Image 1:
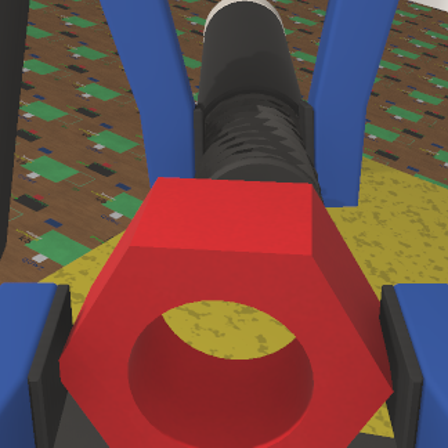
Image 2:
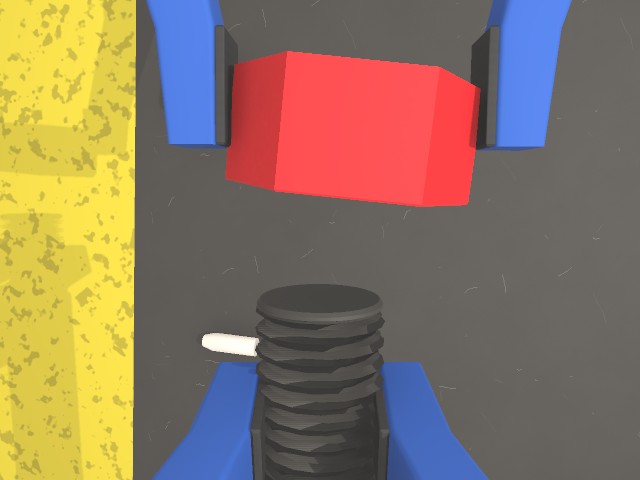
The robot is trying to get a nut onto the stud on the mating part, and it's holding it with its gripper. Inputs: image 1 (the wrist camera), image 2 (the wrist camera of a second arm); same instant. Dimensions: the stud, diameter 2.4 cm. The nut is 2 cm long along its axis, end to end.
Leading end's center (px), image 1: (233, 293)
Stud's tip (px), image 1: (258, 221)
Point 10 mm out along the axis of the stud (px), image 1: (261, 249)
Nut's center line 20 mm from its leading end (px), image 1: (220, 378)
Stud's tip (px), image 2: (320, 297)
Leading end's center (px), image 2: (346, 192)
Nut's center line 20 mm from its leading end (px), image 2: (358, 79)
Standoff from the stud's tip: 19 mm
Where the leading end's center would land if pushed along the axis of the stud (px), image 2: (344, 293)
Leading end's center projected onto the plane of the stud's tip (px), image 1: (232, 234)

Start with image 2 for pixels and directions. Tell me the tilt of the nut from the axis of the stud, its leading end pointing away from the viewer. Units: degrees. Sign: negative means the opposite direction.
-1

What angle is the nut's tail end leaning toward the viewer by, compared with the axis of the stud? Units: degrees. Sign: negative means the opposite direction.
-1

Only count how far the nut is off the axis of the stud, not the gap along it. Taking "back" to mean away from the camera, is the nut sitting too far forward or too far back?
too far back

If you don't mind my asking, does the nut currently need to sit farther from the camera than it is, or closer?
closer

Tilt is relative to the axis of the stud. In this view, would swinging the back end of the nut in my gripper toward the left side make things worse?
No

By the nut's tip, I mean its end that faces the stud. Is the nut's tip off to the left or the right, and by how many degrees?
The left, 6°

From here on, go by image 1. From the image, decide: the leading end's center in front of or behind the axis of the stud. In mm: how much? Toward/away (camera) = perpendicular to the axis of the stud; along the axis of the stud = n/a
Behind, 2 mm

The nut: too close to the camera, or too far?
Too far
